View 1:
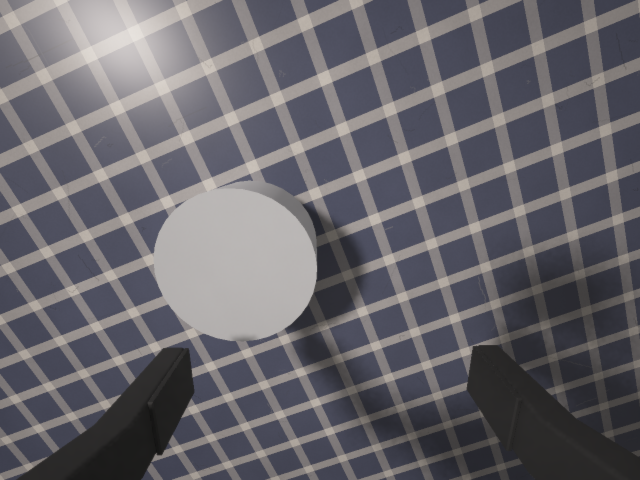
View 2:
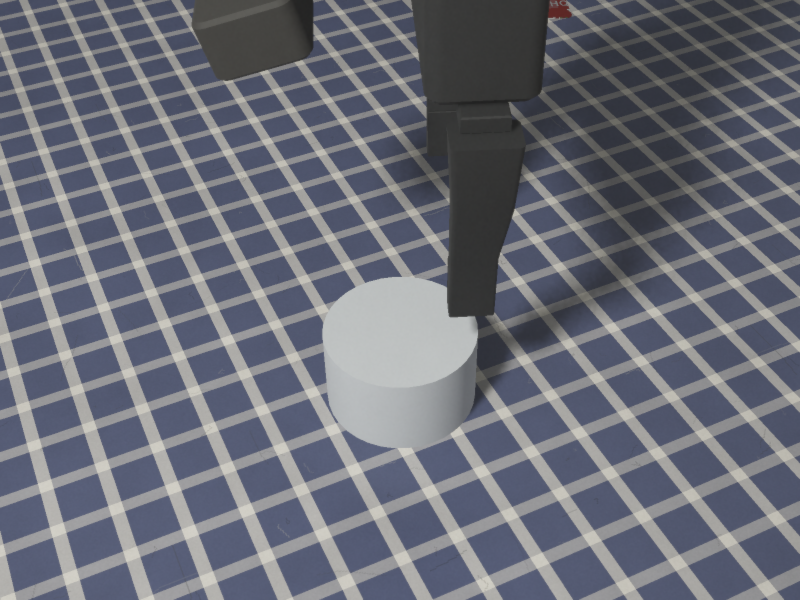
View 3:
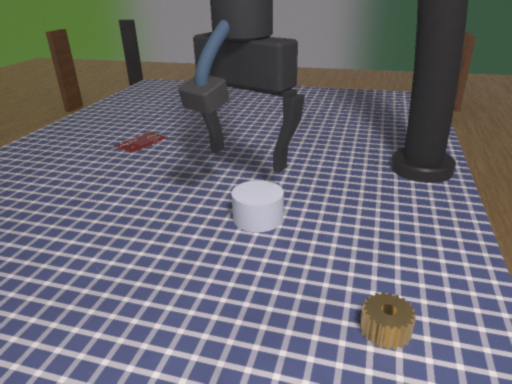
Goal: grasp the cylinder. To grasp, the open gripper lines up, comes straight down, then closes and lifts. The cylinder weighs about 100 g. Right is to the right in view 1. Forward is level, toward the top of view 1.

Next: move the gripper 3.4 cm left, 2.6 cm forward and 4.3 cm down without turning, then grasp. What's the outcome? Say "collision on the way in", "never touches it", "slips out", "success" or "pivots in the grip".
success

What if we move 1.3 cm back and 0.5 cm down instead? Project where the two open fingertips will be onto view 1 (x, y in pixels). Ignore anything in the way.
[202, 390] and [457, 387]

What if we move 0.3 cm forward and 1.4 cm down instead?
[205, 337] and [452, 335]
